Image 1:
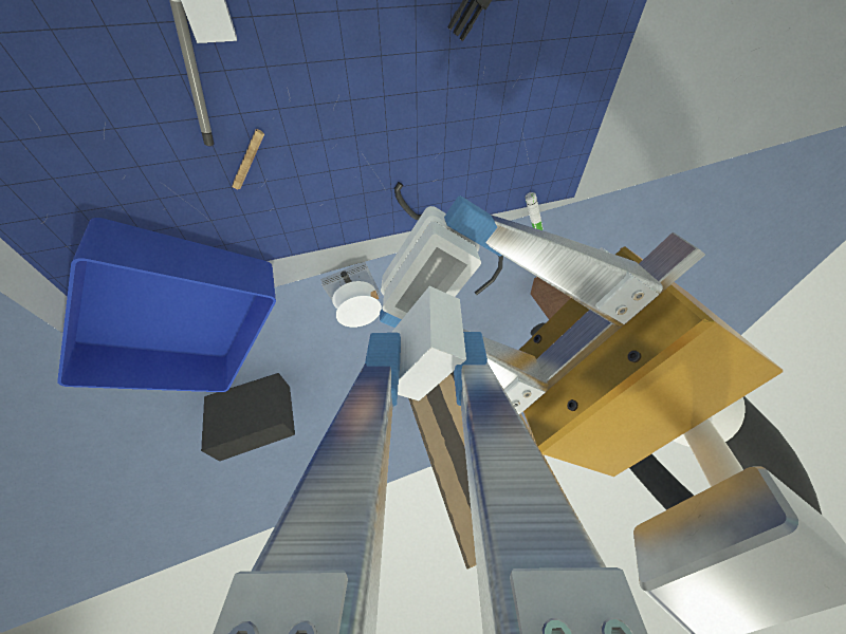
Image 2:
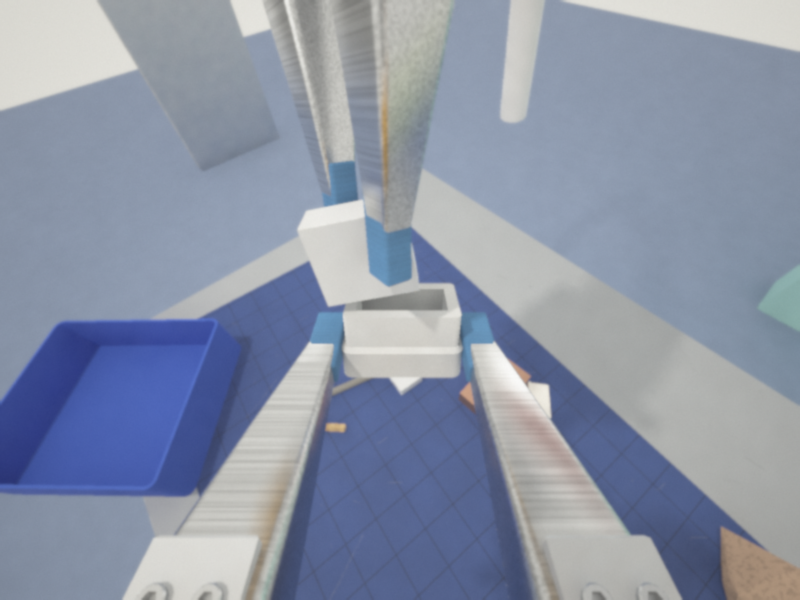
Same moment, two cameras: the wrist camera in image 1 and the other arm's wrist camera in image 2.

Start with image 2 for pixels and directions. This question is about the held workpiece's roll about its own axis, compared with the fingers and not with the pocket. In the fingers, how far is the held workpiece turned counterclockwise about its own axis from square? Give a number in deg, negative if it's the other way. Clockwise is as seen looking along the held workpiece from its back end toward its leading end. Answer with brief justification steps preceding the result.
Across its leading end, its midline runs from [331, 294] to [418, 279]
Square in the fingers, that would run from [334, 308] to [410, 267]
So it's rolled about 31° clockwise
Answer: -31
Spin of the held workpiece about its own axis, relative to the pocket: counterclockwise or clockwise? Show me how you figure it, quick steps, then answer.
Across its leading end, its midline runs from [331, 294] to [418, 279]
Matched to the pocket, that would run from [331, 293] to [418, 280]
So it's rolled about 2° counterclockwise
Answer: Counterclockwise
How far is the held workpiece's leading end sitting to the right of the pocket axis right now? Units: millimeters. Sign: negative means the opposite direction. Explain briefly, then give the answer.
Leading end at [374, 287], pocket at [402, 299]
Gap along the axis ≈ 5.9 mm
Pushed straight in, it lands at [375, 303]
Its miss has a component of 27.1 px left
Scale that way ≈ 3.19 px/mm
Offset = 27.1 / 3.19 = 8.5 mm
Answer: -8.5
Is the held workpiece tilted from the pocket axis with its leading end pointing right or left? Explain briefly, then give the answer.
Leading end at [374, 287]
20 mm back along its center line: [356, 227]
If it were straight, that would be at [371, 223]
The difference has a component of 14.2 px left
At about 3.73 px/mm, that's 14.2 / 3.73 = 3.8 mm
Its back end leans asin(3.8 / 20) = 11° that way, so its leading end points right
Answer: Right
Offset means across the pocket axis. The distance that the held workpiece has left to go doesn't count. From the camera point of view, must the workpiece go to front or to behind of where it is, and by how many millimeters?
To behind, 2.2 mm
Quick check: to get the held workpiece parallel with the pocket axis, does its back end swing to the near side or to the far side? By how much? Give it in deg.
Far side, 5 degrees
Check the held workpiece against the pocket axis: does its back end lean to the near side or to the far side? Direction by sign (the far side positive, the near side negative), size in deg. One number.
-5
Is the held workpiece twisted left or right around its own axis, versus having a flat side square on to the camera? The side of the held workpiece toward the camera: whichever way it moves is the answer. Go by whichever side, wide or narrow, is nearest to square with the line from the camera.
Left
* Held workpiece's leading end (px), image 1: [423, 316]
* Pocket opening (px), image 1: [429, 286]
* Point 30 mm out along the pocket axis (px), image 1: [434, 341]
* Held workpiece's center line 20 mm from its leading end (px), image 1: [424, 363]
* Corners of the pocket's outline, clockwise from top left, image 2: [360, 288], [443, 288], [448, 310], [356, 310]
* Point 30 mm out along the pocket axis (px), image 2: [402, 205]
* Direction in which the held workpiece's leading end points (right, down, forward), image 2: [0.19, 0.79, 0.59]
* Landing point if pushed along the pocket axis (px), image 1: [423, 306]
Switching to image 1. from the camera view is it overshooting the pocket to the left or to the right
to the left
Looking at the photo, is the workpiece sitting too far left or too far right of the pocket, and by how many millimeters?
Too far left, 2.8 mm
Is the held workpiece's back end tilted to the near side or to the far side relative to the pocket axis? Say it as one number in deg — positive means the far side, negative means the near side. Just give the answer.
12
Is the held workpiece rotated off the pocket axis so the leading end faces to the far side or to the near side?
Near side
